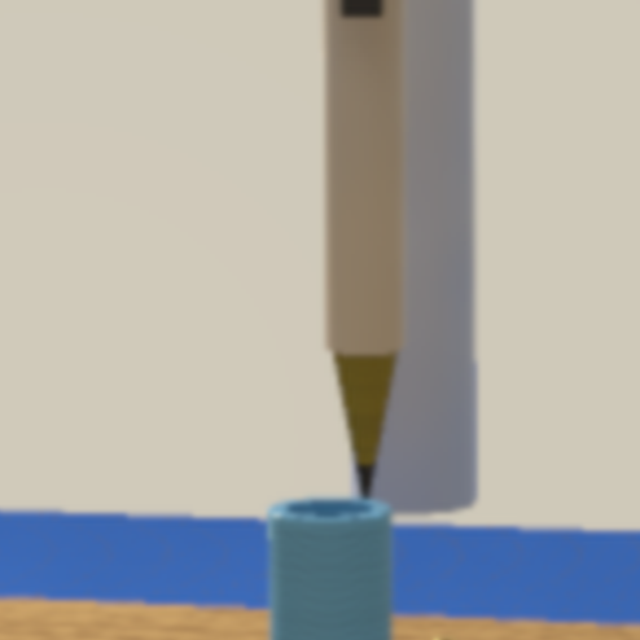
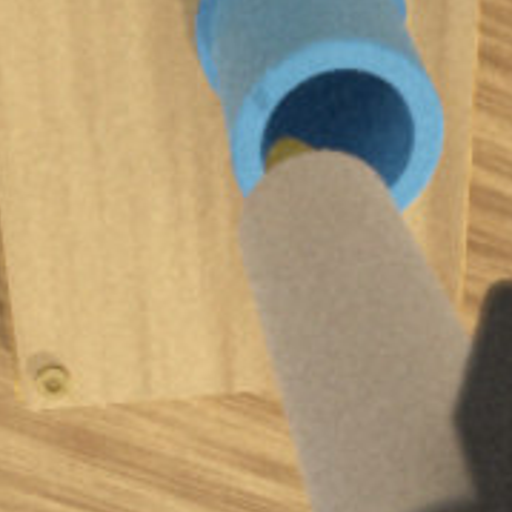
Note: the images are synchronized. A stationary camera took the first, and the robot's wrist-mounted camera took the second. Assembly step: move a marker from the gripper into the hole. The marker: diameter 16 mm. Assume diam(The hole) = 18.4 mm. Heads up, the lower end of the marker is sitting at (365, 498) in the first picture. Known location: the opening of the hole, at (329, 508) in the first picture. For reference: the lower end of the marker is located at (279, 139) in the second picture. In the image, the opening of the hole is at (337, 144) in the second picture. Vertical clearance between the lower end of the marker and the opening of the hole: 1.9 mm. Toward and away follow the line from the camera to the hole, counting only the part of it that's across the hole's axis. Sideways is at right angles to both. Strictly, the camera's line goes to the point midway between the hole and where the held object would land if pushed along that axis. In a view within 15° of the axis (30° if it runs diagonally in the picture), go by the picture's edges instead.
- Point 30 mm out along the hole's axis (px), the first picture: (328, 363)
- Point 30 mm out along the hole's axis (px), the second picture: (371, 254)
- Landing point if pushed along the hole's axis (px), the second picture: (278, 133)
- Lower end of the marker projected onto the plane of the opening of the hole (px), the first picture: (365, 508)

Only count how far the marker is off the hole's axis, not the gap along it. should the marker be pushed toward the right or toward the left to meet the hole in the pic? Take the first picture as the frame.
toward the left

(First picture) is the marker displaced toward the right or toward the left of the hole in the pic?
toward the right

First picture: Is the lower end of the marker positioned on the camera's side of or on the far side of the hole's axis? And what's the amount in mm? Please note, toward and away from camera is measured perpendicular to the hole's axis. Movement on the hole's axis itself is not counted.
0 mm

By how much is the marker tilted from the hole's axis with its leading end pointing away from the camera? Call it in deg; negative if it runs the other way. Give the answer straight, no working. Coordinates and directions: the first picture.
6

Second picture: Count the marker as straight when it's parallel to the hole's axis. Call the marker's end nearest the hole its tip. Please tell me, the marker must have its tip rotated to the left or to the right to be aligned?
To the right.

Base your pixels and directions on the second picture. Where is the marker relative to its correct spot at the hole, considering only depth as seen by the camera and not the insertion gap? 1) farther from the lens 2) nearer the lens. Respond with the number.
2
